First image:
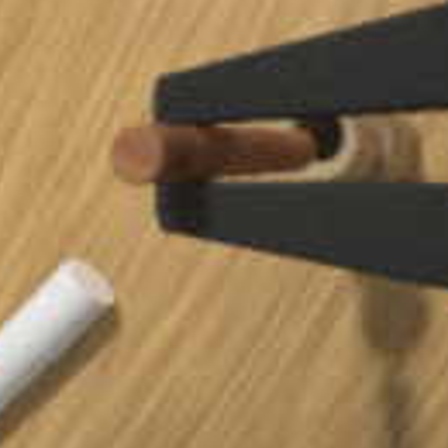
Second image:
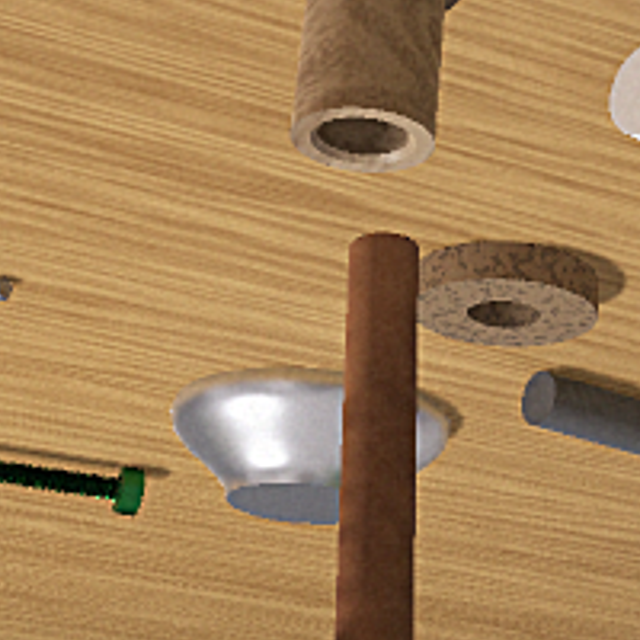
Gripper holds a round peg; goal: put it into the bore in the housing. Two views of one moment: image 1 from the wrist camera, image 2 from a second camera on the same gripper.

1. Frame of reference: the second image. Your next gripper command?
Swing the round peg's rear end 3.1° left, pivoting on its tip. Move the round peg 2.9 mm left. Then slide it straight in.
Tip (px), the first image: [296, 150]
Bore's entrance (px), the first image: [317, 136]
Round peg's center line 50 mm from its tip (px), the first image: [172, 153]
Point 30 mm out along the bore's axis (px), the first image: [258, 122]
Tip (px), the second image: [383, 245]
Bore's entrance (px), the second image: [362, 141]
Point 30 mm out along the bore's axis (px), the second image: [333, 453]
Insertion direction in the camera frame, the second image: [0.05, -0.84, 0.54]
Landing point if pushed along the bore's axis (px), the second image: [392, 143]
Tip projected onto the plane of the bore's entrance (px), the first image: [314, 153]
